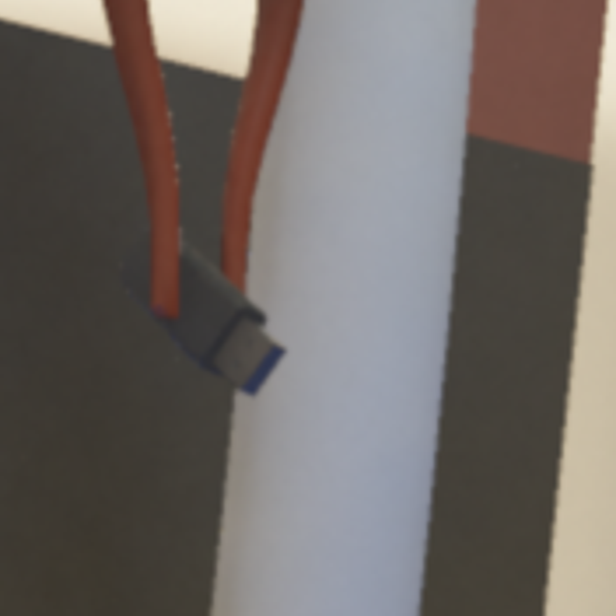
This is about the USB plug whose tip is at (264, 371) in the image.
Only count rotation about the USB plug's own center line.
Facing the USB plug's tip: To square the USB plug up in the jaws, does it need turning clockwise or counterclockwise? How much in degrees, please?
counterclockwise, 15 degrees
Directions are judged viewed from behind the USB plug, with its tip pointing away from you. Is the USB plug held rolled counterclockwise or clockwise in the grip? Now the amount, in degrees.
counterclockwise, 15 degrees
